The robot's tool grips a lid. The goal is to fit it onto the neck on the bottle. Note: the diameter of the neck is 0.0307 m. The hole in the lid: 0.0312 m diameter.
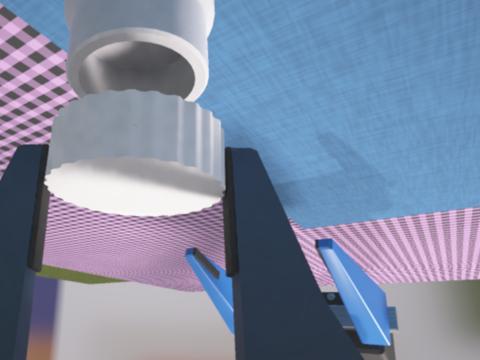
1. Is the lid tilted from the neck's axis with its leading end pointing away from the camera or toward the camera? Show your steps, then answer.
If it were straight, the lid would be seen about 62° from end-on
It's seen about 63° from end-on
Its rear end leans 63 - 62 = 1° away from the camera, so its leading end points toward the camera
=> Toward

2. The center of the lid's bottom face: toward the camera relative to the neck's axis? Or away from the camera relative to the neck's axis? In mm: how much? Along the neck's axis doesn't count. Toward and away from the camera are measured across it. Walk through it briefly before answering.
Leading end at (137, 137), neck at (136, 82)
Gap along the axis ≈ 12.7 mm
Pushed straight on, it lands at (139, 86)
Its miss has a component of 3.9 px away from the camera
Scale that way ≈ 2.78 px/mm
Offset = 3.9 / 2.78 = 1.4 mm
=> Away, 1.4 mm

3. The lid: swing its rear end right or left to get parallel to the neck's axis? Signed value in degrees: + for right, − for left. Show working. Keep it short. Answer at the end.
Leading end at (137, 137)
10 mm back along its center line: (135, 182)
If it were straight, that would be at (136, 182)
The difference has a component of 1.2 px left
At about 4.99 px/mm, that's 1.2 / 4.99 = 0.2 mm
Its rear end leans asin(0.2 / 10) = 1° that way, so its leading end points right
=> 1

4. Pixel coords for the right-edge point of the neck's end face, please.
(204, 84)

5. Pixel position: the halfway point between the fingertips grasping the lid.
(136, 150)

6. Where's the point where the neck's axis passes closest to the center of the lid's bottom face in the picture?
(134, 134)

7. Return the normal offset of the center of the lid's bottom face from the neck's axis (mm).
1.5 mm
